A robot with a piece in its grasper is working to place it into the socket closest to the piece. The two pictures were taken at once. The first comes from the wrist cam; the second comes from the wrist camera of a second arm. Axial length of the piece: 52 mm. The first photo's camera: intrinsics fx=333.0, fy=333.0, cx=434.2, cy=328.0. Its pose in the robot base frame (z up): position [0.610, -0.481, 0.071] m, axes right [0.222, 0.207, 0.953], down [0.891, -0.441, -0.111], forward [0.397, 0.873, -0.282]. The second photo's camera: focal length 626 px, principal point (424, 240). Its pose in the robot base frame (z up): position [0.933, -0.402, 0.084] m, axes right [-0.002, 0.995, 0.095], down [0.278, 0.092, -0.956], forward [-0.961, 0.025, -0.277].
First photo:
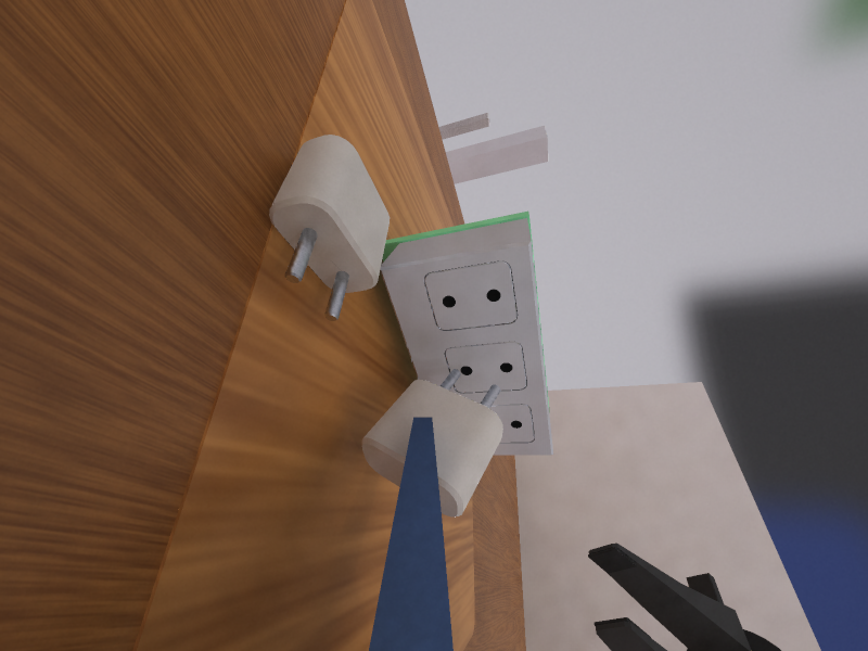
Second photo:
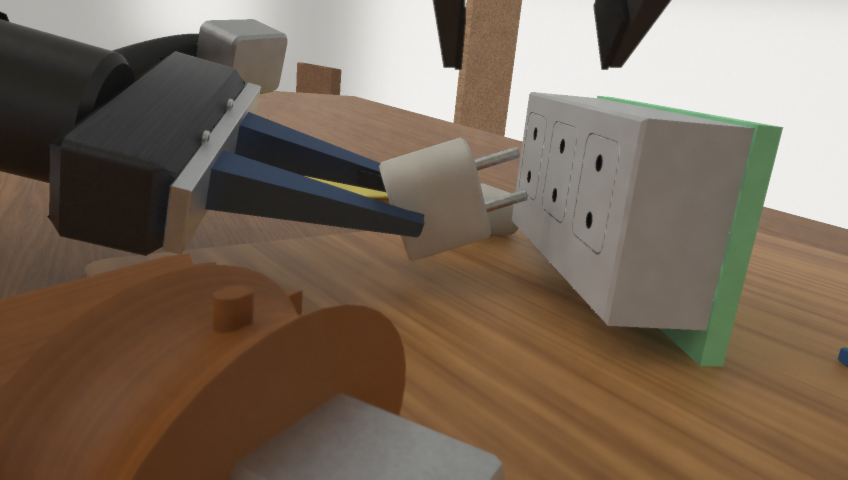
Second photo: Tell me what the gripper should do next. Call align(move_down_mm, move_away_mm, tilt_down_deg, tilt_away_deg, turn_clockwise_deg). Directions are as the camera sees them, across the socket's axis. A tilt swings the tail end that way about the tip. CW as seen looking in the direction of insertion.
align(-2.1, -4.9, -22, -4, -14)

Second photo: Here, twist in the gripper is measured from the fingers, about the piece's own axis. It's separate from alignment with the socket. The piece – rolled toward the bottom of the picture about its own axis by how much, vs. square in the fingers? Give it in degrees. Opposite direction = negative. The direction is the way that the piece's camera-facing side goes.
+2

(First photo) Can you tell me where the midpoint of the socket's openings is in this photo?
(486, 369)

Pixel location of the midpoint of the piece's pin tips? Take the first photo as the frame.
(476, 379)

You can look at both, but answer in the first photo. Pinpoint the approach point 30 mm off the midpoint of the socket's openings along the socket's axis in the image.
(481, 416)

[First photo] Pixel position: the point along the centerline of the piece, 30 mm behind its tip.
(441, 430)

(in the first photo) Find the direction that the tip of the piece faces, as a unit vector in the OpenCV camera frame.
[0.53, -0.53, 0.66]

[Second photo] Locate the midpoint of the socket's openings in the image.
(558, 171)

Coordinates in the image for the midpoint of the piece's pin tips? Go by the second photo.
(522, 173)

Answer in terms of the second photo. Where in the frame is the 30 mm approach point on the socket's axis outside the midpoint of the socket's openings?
(481, 164)

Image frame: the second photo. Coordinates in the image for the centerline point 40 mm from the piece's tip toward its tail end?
(424, 204)

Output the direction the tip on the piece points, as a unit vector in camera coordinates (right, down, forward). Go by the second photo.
[0.95, -0.30, 0.01]

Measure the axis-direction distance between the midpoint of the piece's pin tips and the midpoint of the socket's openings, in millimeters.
12.5 mm

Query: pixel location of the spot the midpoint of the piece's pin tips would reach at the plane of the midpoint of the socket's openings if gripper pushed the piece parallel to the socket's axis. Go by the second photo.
(553, 176)

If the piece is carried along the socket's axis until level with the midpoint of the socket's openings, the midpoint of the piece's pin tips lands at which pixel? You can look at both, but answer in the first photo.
(478, 362)

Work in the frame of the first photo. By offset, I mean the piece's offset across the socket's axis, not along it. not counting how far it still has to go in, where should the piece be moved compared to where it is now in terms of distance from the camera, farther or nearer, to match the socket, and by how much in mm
farther, 3.7 mm

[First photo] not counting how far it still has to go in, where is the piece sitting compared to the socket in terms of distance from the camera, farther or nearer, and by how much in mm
nearer, 3.7 mm

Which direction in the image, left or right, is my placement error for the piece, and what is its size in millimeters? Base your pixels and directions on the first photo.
Left, 3.9 mm

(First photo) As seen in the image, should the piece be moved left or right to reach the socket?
Right
